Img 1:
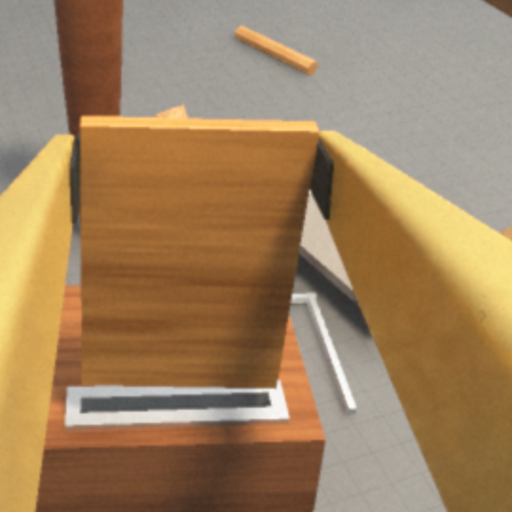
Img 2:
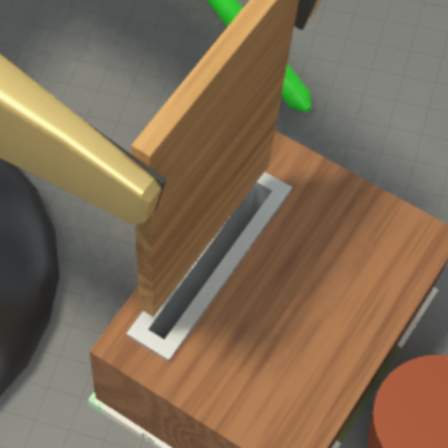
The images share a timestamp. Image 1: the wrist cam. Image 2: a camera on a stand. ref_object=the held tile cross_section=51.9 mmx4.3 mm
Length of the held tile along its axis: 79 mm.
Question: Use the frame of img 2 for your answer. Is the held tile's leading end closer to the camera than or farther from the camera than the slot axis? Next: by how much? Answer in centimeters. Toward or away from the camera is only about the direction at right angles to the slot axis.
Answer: farther, 0.06 cm
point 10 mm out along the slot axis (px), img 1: (176, 376)
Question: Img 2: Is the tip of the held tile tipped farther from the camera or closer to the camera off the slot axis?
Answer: farther
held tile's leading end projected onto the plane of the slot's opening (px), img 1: (178, 409)
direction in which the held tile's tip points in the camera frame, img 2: [0.04, 0.36, 0.93]
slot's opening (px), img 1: (175, 402)
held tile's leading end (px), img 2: (205, 236)
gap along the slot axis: 1.07 cm
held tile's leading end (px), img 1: (178, 381)
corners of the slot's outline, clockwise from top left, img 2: (256, 181), (272, 190), (164, 340), (147, 329)
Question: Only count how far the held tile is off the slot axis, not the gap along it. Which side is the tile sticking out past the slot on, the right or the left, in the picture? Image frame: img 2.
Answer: left
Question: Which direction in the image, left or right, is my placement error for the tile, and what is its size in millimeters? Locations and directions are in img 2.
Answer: Left, 2.3 mm
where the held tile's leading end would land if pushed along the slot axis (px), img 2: (203, 255)
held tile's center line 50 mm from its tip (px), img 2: (214, 133)
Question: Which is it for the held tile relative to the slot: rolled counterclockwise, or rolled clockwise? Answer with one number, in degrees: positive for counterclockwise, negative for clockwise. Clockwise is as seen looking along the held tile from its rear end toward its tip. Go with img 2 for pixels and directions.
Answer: -2
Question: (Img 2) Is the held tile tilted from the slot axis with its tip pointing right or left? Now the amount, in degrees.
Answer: 0 deg
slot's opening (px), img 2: (211, 258)
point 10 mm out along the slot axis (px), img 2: (213, 240)
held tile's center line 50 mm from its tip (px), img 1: (190, 231)
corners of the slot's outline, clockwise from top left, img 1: (80, 397), (268, 391), (272, 407), (80, 413)
